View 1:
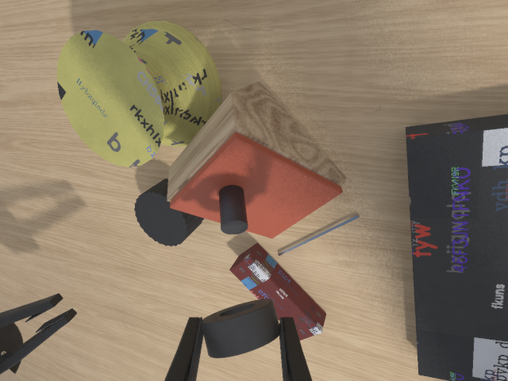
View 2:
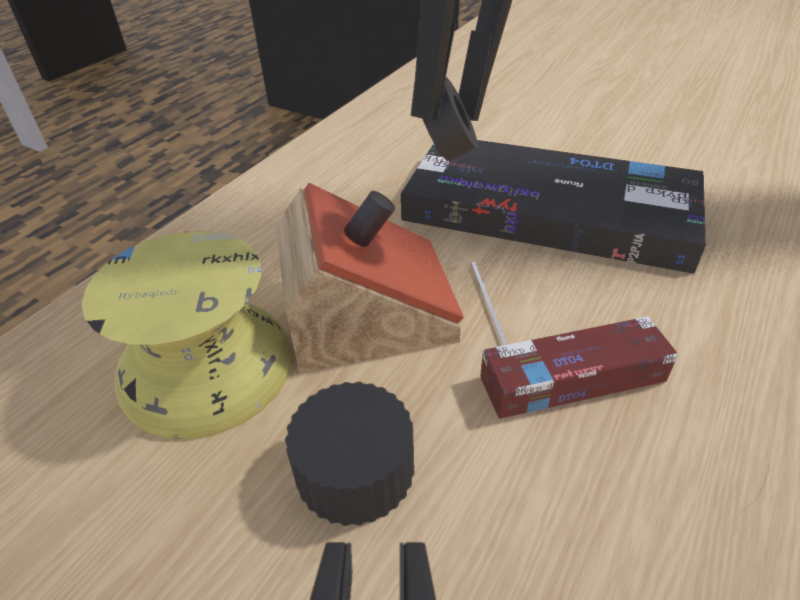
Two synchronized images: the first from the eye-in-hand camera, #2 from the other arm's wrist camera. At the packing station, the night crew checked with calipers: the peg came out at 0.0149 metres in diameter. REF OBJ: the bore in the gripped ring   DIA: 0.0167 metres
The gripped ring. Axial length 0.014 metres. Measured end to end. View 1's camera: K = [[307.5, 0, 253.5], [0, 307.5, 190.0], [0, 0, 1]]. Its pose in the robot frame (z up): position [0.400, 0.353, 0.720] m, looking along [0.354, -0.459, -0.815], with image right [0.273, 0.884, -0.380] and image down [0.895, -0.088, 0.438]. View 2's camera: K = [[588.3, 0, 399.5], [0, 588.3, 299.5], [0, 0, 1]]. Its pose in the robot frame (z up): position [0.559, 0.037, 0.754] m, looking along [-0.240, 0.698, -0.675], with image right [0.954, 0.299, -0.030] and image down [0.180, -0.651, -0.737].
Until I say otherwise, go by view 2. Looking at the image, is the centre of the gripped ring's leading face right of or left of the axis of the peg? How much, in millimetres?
left, 1.0 mm
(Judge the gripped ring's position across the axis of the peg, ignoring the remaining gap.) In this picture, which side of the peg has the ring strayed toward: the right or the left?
It has strayed toward the left.
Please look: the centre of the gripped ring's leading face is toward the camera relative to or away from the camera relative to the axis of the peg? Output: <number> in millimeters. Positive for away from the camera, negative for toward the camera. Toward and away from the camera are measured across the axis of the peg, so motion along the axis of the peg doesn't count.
-1.8
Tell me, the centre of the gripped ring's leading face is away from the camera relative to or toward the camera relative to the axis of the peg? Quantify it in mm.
toward, 1.8 mm
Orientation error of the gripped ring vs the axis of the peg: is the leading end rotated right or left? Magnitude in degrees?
left, 26.3°
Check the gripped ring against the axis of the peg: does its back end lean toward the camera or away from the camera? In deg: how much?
toward, 0.4°
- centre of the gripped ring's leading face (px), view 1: (237, 309)
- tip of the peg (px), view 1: (234, 227)
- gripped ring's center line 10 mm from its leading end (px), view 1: (242, 332)
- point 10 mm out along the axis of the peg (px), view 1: (235, 244)
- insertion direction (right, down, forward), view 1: [-0.11, -0.79, 0.60]
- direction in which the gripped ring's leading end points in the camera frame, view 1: [-0.27, -0.94, 0.20]
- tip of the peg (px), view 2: (382, 200)
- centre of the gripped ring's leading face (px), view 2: (433, 127)
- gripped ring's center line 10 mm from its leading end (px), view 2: (453, 116)
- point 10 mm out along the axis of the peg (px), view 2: (394, 184)
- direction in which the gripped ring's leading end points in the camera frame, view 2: [-0.87, 0.36, 0.35]
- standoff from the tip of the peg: 43.2 mm
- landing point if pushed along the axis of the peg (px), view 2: (380, 200)
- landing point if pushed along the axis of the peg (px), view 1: (230, 228)
